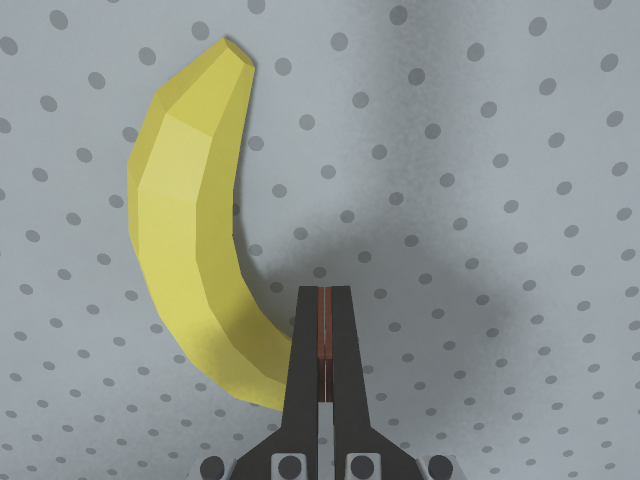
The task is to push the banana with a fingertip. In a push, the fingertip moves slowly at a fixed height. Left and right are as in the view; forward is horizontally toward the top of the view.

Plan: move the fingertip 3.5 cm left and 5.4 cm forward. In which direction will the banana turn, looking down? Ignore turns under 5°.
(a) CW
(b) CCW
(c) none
b

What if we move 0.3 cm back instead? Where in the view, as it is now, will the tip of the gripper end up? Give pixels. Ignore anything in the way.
(324, 316)

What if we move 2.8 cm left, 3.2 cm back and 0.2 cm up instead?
(242, 387)

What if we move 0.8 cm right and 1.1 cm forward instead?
(353, 278)
